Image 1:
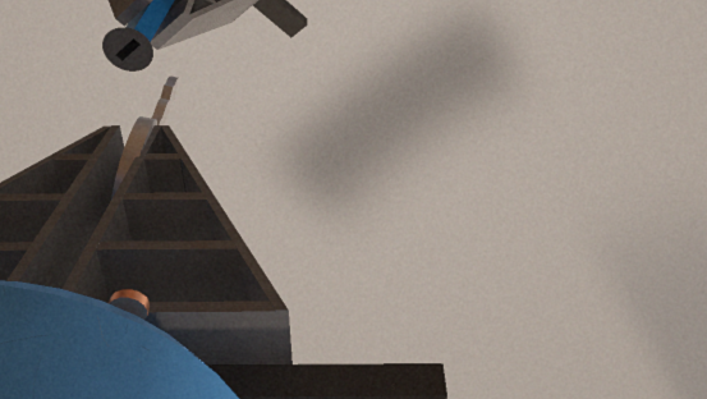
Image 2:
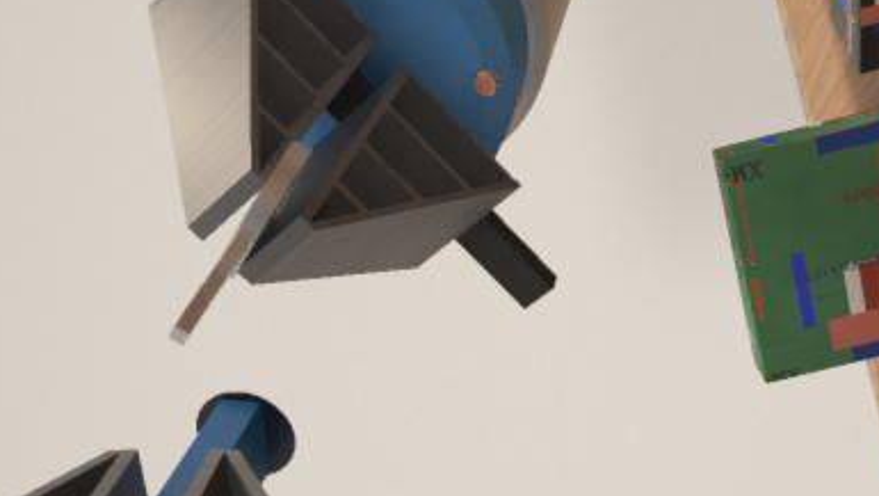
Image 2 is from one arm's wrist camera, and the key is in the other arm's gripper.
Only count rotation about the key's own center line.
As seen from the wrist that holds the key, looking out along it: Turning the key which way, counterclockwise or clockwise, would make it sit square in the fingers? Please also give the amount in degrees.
15° counterclockwise

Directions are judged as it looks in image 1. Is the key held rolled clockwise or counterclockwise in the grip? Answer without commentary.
Clockwise

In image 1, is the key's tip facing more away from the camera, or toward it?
Away
